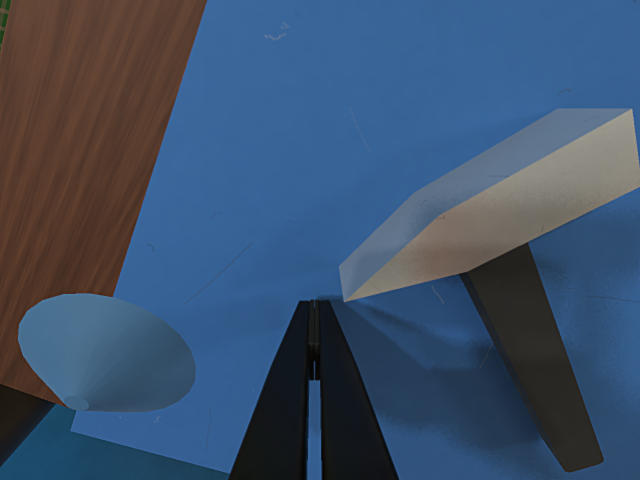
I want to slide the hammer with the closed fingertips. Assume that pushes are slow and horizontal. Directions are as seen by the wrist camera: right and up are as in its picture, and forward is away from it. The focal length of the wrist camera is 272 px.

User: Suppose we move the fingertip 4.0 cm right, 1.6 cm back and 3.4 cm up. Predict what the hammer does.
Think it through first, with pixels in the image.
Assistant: The push goes from (314, 316) to (429, 230).
In the image, it goes mostly right.
The center of mass is at (488, 231). Projected to the push's height, it's at (484, 228).
The push's line passes above the center of mass.
Pushing right, above the center of mass, turns it clockwise.
Answer: It slides, and turns clockwise by about 25° (seen from above).

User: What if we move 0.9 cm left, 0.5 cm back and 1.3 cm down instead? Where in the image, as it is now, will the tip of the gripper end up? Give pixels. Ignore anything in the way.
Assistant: (289, 353)
